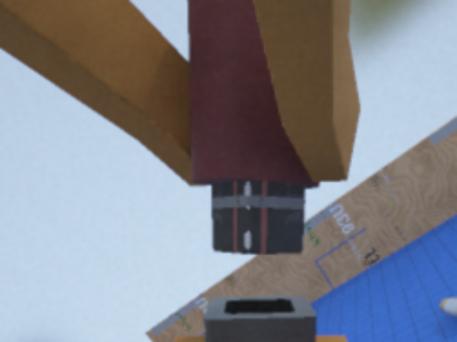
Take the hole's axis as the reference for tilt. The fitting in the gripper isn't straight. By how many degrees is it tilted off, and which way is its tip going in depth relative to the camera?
3°, tip toward the camera
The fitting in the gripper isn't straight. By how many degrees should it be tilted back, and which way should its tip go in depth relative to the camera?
3°, tip away from the camera
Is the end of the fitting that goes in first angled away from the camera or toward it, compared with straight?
toward
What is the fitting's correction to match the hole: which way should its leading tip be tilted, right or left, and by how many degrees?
Right, 2 degrees
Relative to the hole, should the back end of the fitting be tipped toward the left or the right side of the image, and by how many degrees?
Toward the left side, 2 degrees
